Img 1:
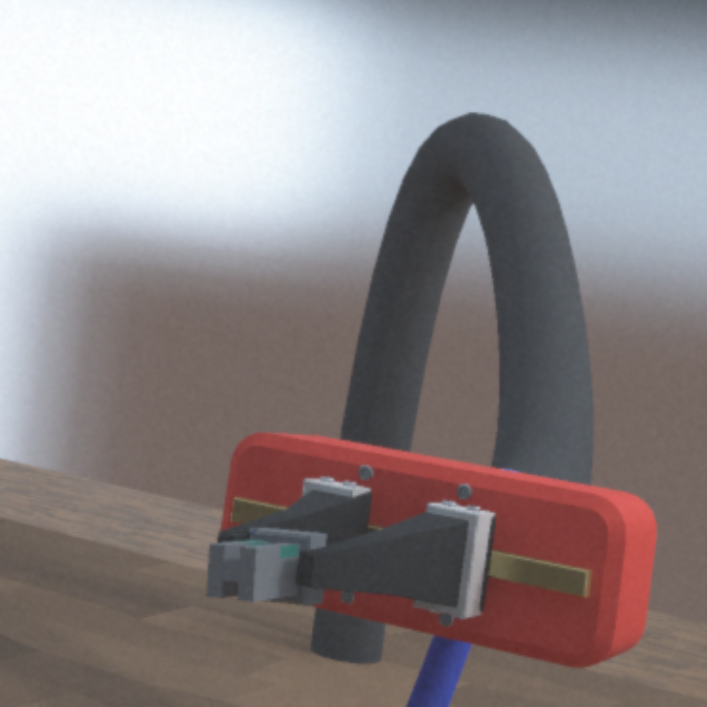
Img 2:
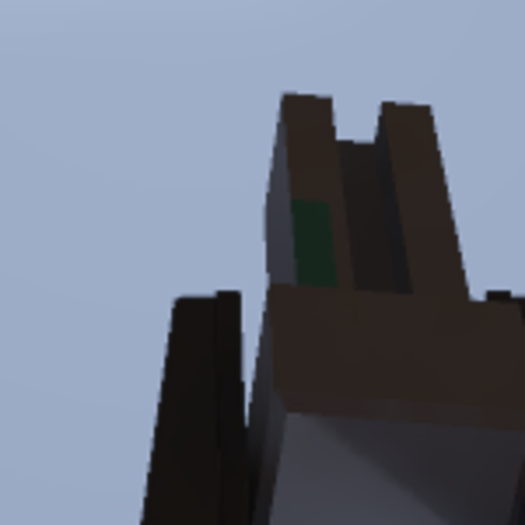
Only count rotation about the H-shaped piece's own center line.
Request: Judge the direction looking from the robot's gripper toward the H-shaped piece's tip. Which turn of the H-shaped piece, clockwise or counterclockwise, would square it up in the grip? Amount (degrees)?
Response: Counterclockwise, 6 deg
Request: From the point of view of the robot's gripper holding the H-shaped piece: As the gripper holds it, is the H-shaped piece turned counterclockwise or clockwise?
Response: Clockwise
